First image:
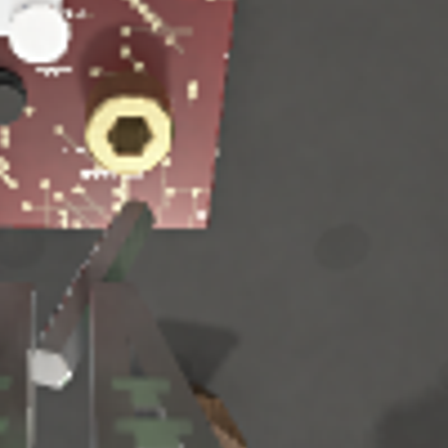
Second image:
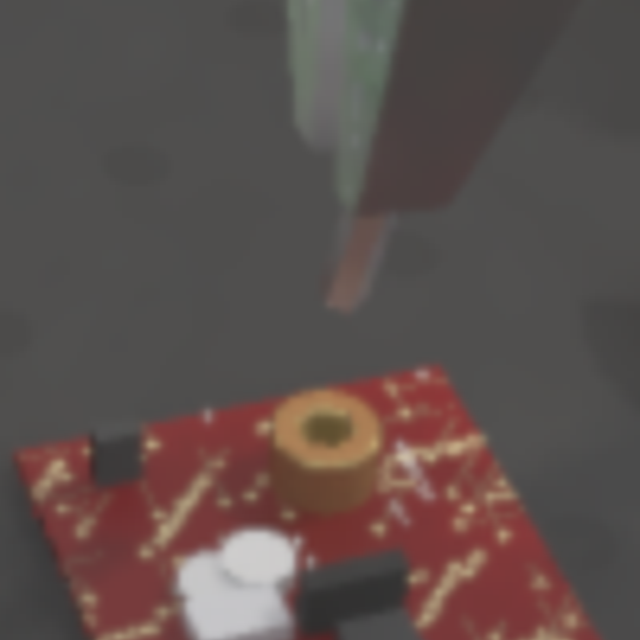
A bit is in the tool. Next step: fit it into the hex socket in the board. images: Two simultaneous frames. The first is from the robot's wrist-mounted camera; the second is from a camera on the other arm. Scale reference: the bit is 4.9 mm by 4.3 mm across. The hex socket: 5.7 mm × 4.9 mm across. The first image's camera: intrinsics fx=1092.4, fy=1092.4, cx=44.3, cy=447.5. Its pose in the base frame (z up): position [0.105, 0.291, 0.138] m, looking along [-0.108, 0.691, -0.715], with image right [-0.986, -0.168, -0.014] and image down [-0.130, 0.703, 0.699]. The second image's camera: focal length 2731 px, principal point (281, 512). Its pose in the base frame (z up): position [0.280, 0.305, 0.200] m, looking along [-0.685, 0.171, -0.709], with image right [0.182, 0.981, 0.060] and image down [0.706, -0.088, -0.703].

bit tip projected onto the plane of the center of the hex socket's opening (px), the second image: (328, 425)
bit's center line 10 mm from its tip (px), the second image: (360, 238)
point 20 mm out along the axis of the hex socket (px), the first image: (137, 222)
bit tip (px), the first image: (136, 215)
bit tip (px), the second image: (342, 292)

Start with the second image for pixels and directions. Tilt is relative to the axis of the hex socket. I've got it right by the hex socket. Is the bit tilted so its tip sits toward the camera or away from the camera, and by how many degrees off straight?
Tip away from the camera, 18°

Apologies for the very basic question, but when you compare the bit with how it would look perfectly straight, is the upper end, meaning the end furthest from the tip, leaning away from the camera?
No
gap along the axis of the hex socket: 18 mm

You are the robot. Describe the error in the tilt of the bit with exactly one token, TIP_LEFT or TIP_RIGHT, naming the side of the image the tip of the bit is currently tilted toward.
TIP_LEFT

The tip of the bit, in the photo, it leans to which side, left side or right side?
left

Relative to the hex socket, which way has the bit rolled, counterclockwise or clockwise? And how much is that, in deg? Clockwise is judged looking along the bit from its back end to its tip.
Hard to tell from this view: somewhere between 7 degrees clockwise and 22 degrees counterclockwise. I'd look again from closer, or from another side.
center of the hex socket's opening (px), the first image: (130, 136)
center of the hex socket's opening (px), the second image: (326, 426)
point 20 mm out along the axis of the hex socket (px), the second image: (341, 277)
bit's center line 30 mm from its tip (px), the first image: (48, 368)
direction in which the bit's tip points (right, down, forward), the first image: [0.35, -0.65, 0.68]
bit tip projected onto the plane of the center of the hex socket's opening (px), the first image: (130, 138)
